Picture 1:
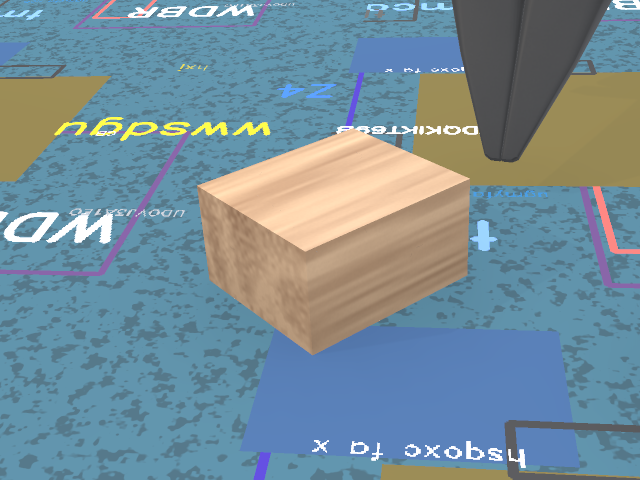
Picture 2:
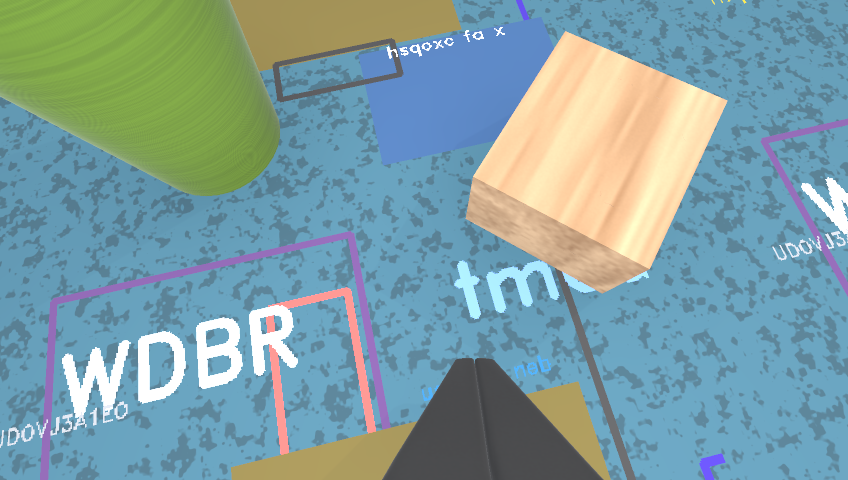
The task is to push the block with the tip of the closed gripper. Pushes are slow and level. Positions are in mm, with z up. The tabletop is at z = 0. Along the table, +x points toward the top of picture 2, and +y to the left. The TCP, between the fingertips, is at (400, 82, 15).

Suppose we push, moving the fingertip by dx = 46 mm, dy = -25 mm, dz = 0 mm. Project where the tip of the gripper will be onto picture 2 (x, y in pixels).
(552, 206)

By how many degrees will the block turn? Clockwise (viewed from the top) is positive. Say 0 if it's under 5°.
0
